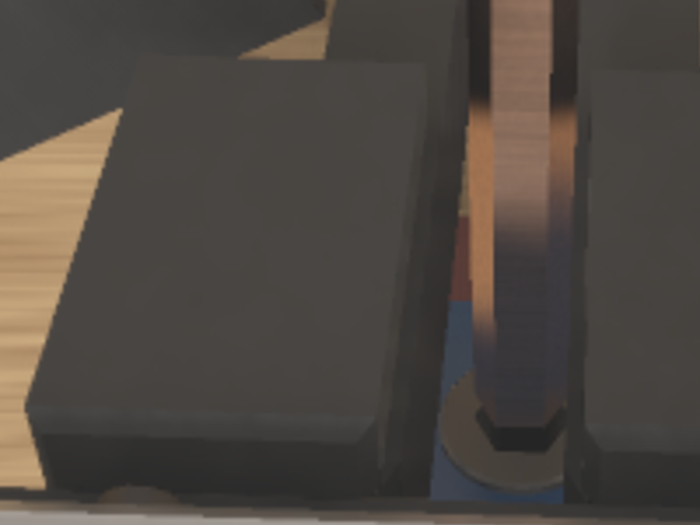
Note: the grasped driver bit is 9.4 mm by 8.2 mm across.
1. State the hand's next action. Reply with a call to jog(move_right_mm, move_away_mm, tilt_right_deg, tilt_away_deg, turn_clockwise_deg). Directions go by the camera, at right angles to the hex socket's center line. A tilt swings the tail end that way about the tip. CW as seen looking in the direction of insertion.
jog(0.2, 0.1, 0, 0, 0)
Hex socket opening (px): (522, 417)
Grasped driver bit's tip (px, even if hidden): (521, 397)
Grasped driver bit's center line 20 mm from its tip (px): (522, 258)
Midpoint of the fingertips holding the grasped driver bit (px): (524, 5)
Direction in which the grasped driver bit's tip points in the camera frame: [-0.03, 0.76, 0.64]
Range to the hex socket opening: 18.1 cm
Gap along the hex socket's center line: 3.3 mm
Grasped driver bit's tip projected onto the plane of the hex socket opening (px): (521, 418)
